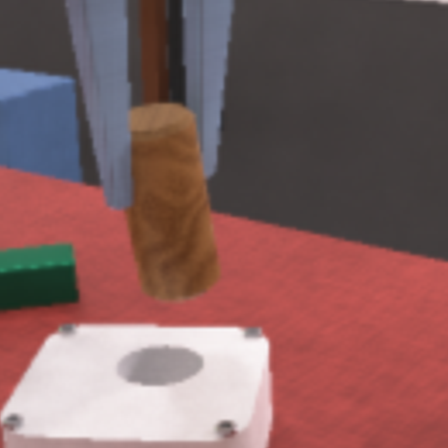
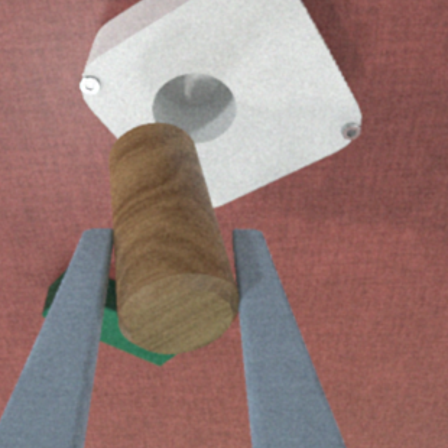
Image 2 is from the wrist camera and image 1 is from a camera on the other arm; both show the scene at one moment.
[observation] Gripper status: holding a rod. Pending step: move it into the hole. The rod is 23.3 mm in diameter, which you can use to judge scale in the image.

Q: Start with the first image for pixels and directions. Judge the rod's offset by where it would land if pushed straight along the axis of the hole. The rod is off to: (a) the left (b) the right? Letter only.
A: b

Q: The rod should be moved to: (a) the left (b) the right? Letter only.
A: a

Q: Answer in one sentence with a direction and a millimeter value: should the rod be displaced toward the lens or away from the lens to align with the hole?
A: It should be displaced 8 mm toward the lens.

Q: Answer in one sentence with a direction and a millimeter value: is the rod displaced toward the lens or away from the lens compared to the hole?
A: It is displaced 8 mm away from the lens.

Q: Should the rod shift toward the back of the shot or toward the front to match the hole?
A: Toward the front

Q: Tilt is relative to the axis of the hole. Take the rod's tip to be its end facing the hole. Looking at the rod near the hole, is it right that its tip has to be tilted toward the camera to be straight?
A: Yes

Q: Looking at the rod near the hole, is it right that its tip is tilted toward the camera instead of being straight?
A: No

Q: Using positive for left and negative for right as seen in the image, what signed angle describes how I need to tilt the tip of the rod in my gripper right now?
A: 7°

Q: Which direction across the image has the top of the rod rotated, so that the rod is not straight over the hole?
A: Left
